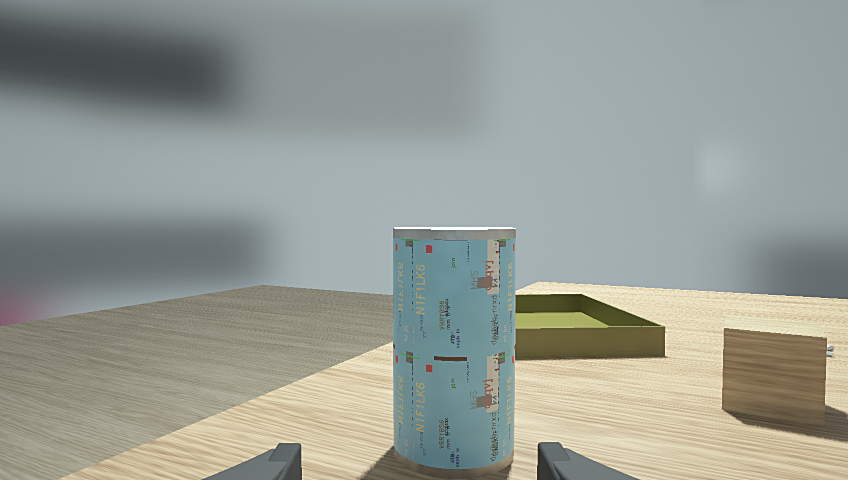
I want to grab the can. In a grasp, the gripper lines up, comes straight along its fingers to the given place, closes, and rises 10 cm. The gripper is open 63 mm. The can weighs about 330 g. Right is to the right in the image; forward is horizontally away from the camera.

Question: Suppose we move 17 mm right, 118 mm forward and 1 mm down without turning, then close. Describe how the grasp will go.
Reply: It slips out as the fingers close.

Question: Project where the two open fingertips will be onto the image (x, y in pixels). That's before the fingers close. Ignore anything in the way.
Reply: (392, 354) and (521, 354)

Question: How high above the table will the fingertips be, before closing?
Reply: 60 mm

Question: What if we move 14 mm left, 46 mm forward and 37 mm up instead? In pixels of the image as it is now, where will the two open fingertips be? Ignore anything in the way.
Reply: (290, 302) and (469, 302)

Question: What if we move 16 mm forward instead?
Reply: (314, 441) and (525, 441)
